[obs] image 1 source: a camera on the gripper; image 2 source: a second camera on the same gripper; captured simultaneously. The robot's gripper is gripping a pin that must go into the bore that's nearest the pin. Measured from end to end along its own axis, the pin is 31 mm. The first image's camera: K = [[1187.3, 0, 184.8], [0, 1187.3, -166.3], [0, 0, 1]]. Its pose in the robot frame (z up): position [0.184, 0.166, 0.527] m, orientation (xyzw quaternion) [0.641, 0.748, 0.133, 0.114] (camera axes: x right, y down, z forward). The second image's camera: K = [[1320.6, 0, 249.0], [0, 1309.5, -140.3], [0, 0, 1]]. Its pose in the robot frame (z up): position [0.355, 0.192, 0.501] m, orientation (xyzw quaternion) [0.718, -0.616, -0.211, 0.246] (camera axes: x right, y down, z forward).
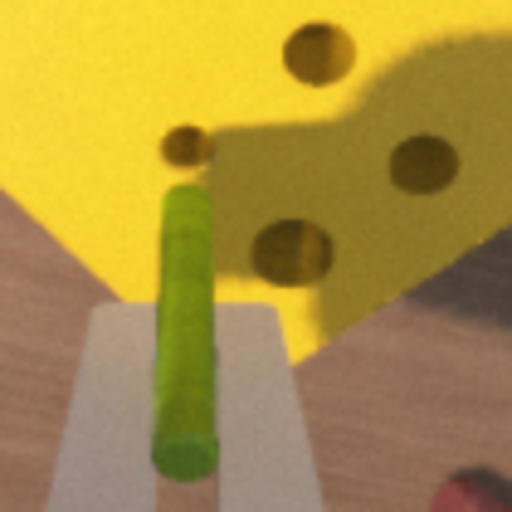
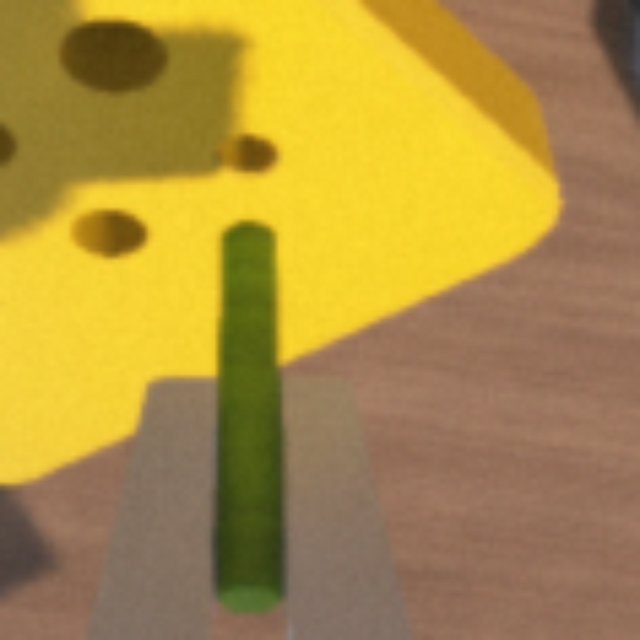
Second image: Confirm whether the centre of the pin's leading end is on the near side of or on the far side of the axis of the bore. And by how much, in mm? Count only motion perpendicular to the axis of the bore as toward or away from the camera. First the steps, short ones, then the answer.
The second image: leading end at (248, 235), bore at (247, 157)
The first image: leading end at (186, 201), bore at (187, 149)
Let g be the gap along the axis, d the offset away from the second image's camera, and s the offset to the right in the second image
s ≈ 0.1 mm
In the second image it looks 6.7 mm out along the axis: 0.77 g + 0.63 d = 6.7
In the first image it looks 4.9 mm out along the axis: 0.57 g - 0.82 d = 4.9
Solving: g = 8.7 mm, d = 0.0 mm
So: 0.0 mm
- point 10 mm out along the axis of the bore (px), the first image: (187, 210)
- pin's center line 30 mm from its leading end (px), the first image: (184, 454)
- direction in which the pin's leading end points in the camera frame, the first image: [0.00, -0.35, 0.94]
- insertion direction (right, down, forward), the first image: [0.00, -0.35, 0.94]
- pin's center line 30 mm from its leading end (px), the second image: (249, 590)
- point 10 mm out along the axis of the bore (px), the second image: (247, 247)
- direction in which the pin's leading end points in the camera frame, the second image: [0.00, -0.61, 0.79]
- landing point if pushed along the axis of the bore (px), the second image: (248, 157)
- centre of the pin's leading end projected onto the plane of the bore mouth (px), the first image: (186, 149)
